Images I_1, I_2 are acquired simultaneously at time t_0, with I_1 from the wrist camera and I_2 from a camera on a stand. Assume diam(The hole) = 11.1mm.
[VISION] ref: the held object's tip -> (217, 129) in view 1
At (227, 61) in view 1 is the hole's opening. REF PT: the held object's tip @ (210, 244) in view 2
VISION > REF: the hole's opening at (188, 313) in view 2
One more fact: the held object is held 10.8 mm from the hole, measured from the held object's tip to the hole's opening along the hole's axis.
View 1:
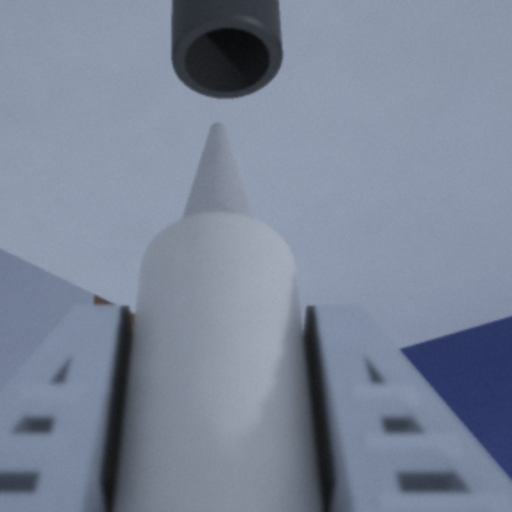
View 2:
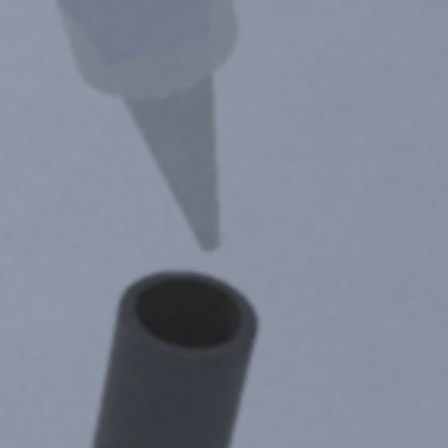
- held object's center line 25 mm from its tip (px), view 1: (217, 258)
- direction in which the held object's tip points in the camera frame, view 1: [0.00, -0.72, 0.69]
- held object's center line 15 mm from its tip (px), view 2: (181, 139)
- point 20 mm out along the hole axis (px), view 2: (219, 165)
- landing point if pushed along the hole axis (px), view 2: (193, 322)
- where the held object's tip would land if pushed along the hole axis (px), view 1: (216, 63)
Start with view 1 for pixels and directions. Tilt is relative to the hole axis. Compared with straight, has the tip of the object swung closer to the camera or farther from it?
farther
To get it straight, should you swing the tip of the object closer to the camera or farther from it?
closer
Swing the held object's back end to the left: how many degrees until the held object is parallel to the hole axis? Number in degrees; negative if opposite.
-1
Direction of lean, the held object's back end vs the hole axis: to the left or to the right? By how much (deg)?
1° left
